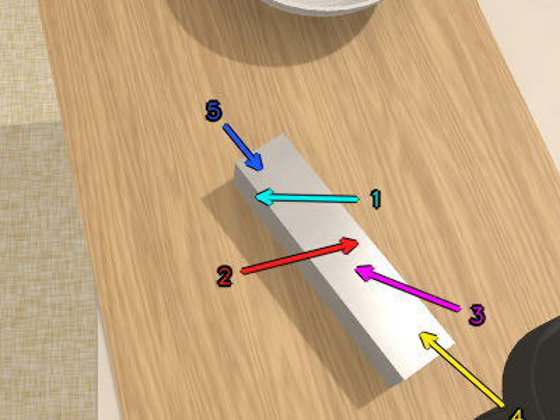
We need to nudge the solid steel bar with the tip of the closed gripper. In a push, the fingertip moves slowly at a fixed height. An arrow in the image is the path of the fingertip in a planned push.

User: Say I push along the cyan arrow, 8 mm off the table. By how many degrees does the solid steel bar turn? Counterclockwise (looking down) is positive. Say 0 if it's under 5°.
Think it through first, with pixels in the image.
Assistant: The push goes from [355, 199] to [258, 197].
In the image, it goes mostly left.
The center of mass is at [335, 256]. Projected to the push's height, it's at [332, 260].
The push's line passes above the center of mass.
Pushing left, above the center of mass, turns it counterclockwise.
Answer: 23
